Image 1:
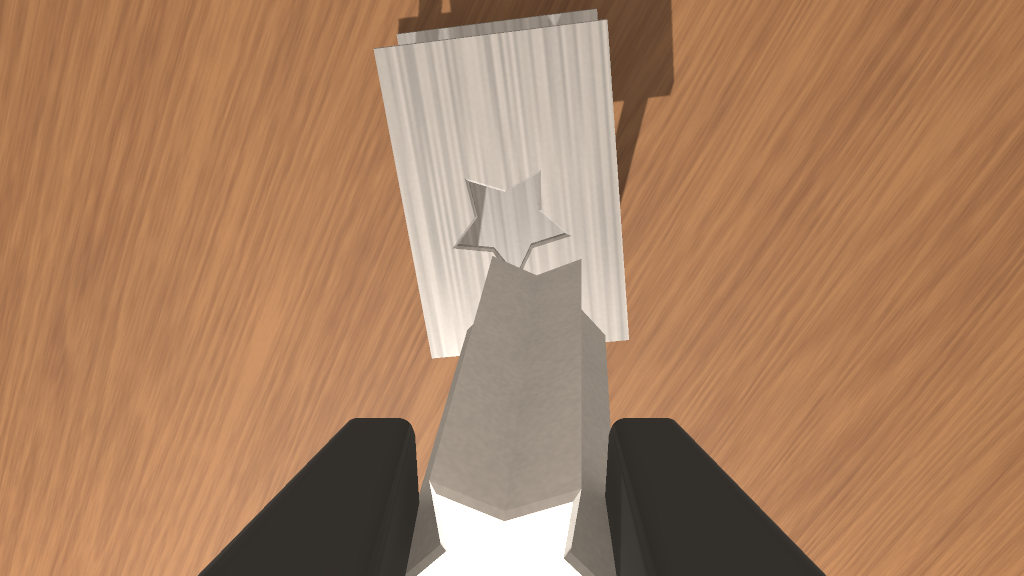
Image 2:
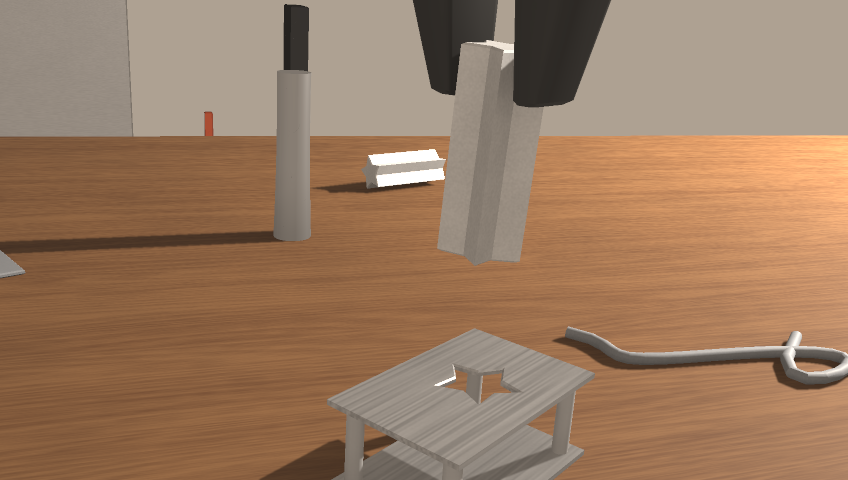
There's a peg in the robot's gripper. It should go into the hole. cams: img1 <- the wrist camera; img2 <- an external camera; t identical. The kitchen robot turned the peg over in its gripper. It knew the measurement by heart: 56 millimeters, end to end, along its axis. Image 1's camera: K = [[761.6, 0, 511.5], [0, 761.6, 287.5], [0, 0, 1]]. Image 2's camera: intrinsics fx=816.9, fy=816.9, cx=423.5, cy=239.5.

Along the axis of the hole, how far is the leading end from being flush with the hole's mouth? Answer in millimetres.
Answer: 37 mm
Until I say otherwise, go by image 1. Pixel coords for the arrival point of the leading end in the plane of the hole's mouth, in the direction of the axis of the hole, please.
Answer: (536, 233)
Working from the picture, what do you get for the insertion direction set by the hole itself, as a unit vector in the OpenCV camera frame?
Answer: [0.03, -0.41, 0.91]
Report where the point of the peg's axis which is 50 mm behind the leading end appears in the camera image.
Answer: (510, 525)
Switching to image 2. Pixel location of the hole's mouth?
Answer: (478, 381)
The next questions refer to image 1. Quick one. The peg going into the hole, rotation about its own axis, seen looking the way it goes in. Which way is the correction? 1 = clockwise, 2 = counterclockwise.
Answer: 2
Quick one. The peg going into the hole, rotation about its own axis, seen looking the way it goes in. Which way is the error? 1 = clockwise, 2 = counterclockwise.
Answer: 1
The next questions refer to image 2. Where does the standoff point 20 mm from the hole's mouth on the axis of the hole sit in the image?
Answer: (484, 316)
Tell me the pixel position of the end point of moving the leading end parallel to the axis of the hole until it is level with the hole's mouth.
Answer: (469, 372)
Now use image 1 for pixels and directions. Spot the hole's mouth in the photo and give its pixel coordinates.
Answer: (509, 223)
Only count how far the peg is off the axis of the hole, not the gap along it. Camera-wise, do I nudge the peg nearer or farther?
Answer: nearer
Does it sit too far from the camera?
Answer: Yes.
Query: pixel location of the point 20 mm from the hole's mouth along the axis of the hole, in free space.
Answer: (505, 260)
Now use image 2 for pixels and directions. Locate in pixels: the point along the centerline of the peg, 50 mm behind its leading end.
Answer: (504, 70)
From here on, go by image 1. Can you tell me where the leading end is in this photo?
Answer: (536, 310)
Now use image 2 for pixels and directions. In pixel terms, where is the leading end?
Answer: (479, 252)
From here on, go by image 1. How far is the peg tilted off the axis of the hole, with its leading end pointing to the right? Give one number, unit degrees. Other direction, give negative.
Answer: 3.1
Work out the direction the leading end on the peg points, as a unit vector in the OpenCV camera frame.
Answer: [0.08, -0.42, 0.91]
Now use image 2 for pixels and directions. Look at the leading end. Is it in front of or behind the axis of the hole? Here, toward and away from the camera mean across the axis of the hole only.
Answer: behind
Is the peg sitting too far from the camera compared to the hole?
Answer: Yes
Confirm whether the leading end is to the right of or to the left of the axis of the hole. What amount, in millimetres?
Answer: left, 3 mm
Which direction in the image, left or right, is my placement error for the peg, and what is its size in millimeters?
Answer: Left, 3 mm
